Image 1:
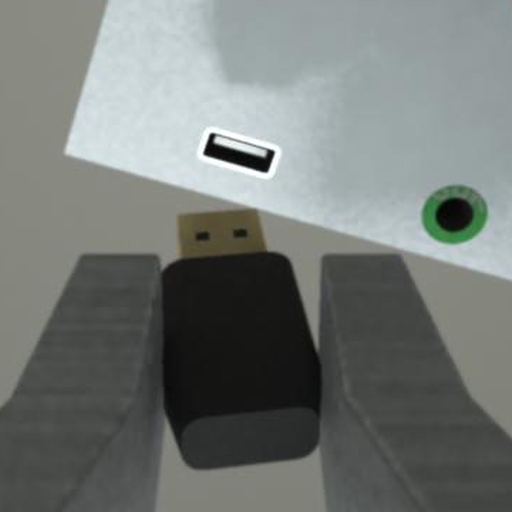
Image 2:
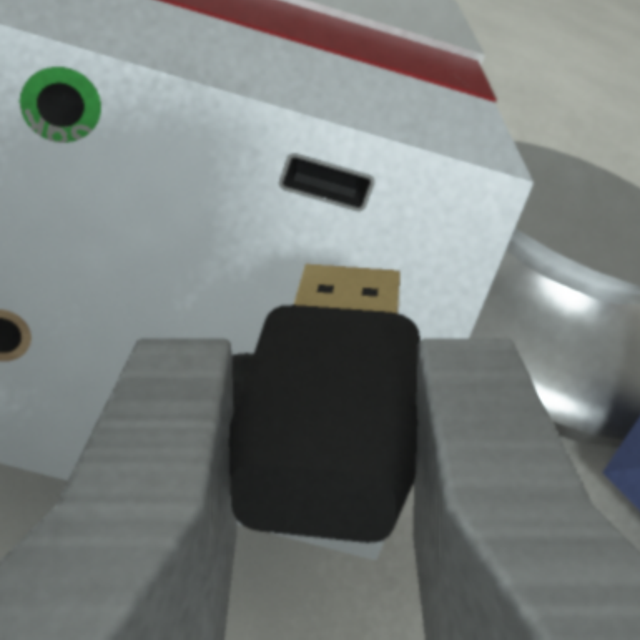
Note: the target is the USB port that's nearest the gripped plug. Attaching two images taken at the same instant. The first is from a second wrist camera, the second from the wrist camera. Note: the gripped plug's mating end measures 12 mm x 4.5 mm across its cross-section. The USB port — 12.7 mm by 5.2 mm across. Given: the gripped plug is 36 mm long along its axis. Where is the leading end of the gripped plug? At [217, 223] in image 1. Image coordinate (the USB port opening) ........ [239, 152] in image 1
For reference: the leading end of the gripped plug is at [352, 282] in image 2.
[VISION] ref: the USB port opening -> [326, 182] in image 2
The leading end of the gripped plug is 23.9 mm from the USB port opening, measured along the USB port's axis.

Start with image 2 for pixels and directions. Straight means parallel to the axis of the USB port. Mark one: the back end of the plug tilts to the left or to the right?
left
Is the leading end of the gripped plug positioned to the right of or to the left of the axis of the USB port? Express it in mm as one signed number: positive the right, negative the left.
3
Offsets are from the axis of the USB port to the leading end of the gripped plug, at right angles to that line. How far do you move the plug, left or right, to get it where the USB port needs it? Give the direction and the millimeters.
3 mm left
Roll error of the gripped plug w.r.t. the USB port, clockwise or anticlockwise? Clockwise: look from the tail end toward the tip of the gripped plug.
Anticlockwise
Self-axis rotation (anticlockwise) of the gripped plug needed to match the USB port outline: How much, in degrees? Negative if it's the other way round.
-18
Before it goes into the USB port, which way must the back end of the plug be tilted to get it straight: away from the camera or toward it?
The back end must be tilted 3° away from the camera.
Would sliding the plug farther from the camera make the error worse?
Yes
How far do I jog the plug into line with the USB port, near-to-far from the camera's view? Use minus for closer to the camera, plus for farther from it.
-1 mm
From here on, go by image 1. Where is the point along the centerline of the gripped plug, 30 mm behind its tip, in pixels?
[244, 393]
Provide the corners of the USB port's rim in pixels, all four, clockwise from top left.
[209, 130], [277, 149], [268, 175], [200, 155]
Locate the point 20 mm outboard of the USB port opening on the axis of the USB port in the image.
[239, 216]
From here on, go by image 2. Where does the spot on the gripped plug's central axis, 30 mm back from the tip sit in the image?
[320, 456]
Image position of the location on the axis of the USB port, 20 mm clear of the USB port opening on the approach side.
[326, 255]
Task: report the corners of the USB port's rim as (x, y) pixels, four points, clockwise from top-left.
[291, 155], [372, 179], [361, 208], [281, 185]
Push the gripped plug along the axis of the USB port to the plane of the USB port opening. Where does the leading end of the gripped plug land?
[348, 190]
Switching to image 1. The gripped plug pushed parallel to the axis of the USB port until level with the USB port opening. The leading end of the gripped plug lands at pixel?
[221, 145]
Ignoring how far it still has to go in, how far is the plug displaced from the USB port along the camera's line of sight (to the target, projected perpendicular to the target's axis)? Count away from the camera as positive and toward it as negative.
-1 mm
